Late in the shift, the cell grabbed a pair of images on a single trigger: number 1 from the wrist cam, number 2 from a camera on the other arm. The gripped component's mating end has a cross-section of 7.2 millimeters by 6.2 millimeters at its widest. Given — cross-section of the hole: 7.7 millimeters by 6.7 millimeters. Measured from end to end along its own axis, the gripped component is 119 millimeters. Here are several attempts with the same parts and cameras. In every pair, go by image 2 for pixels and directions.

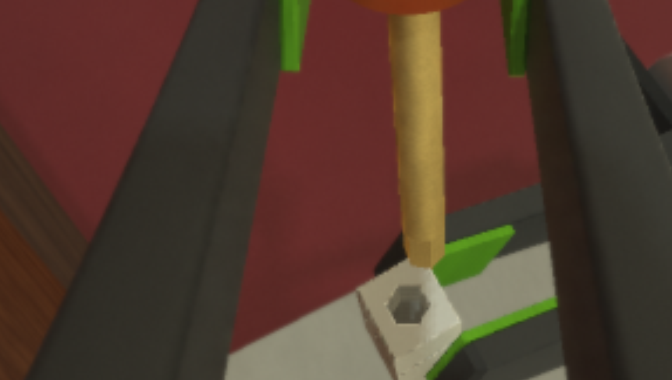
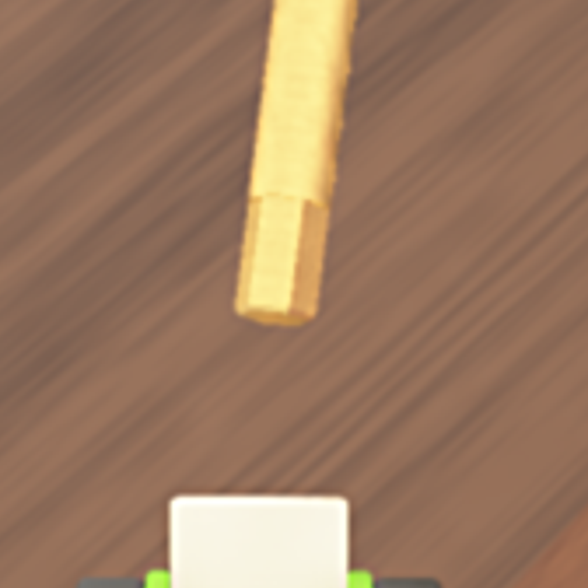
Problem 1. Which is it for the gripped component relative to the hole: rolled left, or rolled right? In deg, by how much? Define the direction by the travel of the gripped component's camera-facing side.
Left, 11°

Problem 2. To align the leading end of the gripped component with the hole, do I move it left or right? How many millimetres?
Left, 1.4 mm

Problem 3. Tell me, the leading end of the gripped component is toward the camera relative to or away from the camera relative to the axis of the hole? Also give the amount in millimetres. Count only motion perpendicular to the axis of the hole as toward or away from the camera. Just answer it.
Toward, 5.1 mm

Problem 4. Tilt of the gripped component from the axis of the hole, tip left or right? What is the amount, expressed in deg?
Left, 7°
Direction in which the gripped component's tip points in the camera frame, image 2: [-0.13, 0.99, -0.05]

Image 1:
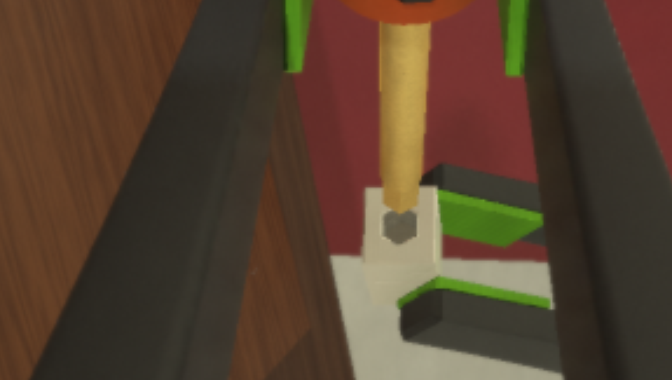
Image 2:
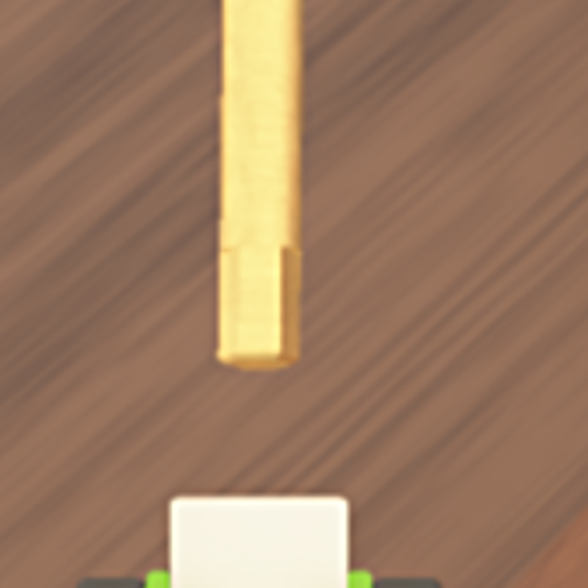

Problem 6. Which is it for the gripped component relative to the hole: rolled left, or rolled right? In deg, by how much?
Left, 1°

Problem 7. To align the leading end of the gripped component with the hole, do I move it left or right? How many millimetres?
0.0 mm

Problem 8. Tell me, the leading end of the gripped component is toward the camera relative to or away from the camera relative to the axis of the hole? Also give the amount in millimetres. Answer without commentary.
Toward, 1.3 mm

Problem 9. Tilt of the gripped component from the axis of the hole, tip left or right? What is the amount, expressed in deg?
Left, 1°
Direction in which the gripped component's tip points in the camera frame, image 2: [-0.01, 1.00, -0.06]

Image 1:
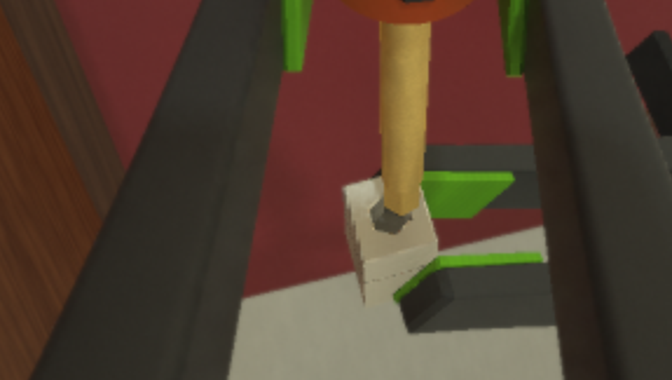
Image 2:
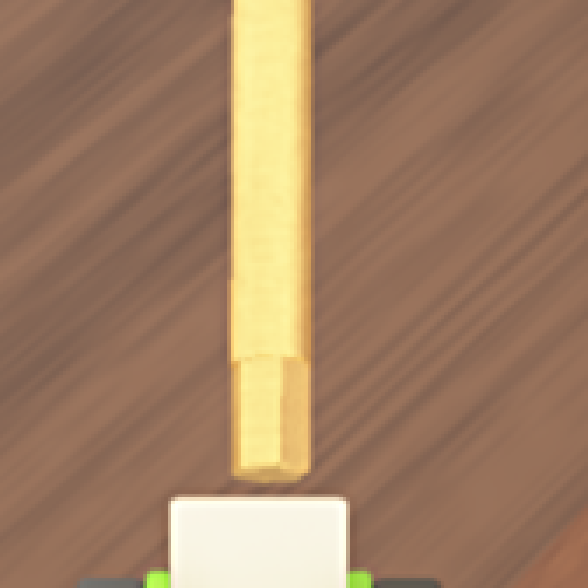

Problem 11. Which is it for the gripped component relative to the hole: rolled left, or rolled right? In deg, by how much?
Left, 17°

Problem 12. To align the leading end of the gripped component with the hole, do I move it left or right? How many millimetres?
Left, 1.1 mm

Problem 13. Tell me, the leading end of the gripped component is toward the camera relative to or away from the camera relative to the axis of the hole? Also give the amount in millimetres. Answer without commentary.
Toward, 2.5 mm

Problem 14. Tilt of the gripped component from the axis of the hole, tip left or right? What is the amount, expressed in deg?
0°
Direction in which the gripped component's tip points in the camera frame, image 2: [0.00, 0.99, -0.14]

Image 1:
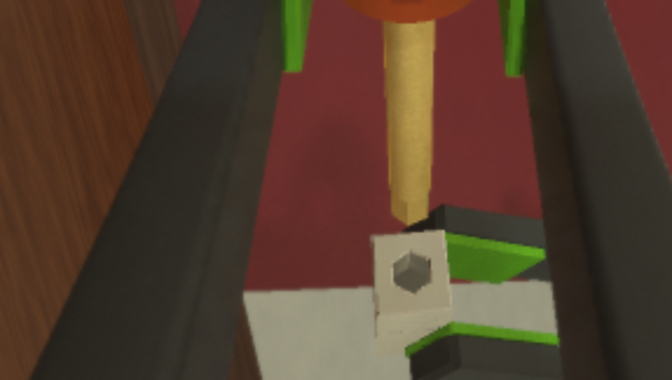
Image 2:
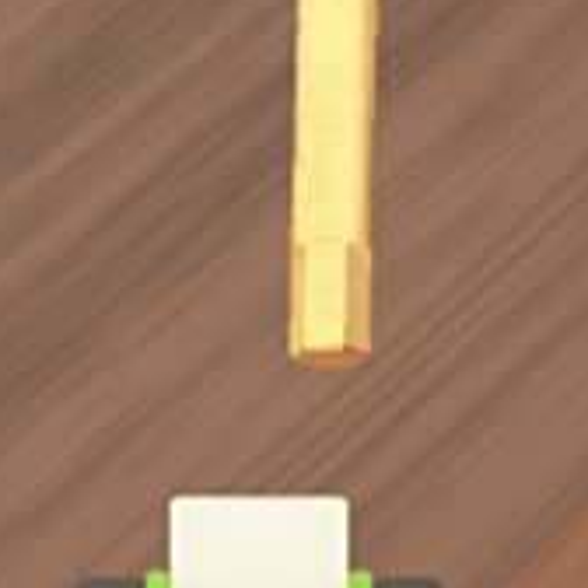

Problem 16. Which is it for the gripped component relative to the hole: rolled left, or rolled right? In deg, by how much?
Left, 12°

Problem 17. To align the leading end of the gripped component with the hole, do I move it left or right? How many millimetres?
Left, 6.4 mm

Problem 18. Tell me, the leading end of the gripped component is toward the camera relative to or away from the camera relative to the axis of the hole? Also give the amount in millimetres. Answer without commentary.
0.0 mm

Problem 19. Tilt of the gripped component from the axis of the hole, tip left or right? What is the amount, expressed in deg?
Left, 2°
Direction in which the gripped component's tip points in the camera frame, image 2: [-0.03, 0.99, -0.16]

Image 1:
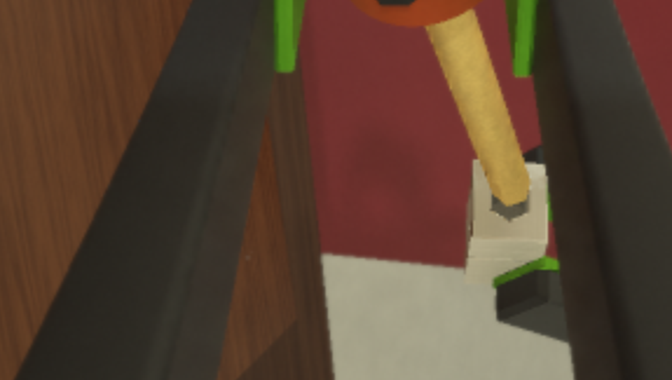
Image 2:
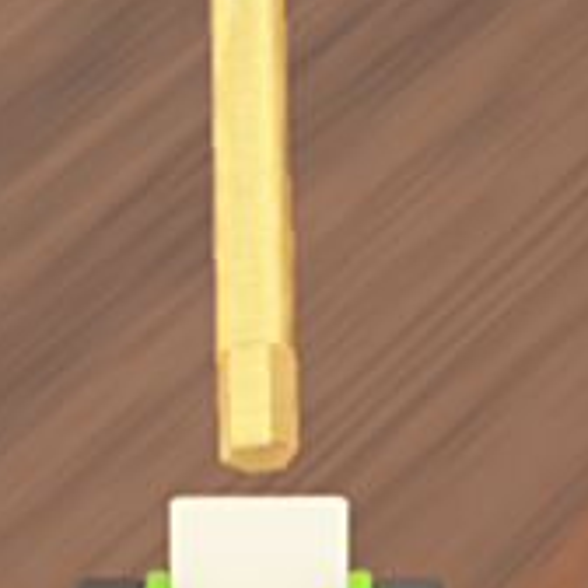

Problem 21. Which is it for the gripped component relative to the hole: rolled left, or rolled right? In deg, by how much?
Left, 13°

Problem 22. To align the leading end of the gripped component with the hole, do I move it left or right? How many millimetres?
0.0 mm

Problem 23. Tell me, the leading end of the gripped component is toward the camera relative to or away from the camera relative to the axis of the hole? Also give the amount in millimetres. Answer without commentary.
0.0 mm

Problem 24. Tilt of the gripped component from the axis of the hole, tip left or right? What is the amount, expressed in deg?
Right, 1°
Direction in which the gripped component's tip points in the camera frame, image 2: [0.02, 0.93, -0.36]
